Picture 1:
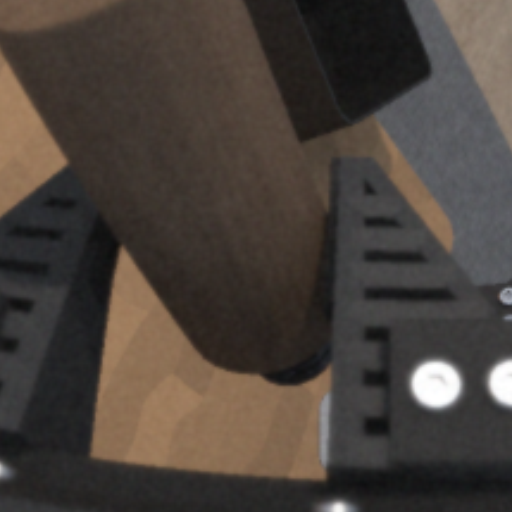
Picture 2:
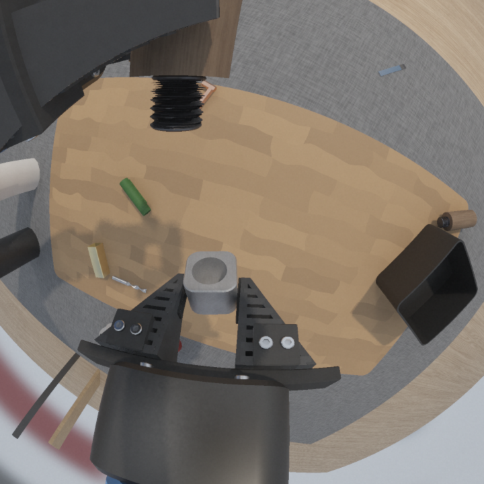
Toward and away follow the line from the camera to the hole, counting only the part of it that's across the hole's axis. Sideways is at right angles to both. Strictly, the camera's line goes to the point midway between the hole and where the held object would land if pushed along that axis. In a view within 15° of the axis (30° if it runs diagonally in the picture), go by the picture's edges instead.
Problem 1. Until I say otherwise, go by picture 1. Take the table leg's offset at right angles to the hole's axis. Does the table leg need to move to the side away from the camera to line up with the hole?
Yes
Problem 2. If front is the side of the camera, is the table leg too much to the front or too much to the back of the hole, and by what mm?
Too much to the front, 4.8 mm.
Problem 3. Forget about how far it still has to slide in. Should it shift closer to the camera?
No
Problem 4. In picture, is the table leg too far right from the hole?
No
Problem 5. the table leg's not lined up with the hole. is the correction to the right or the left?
to the right
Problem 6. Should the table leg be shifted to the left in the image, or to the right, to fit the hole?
It should be shifted to the right.
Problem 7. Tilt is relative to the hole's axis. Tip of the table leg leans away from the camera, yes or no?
No
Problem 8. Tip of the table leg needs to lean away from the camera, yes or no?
Yes
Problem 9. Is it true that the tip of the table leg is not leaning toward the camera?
No
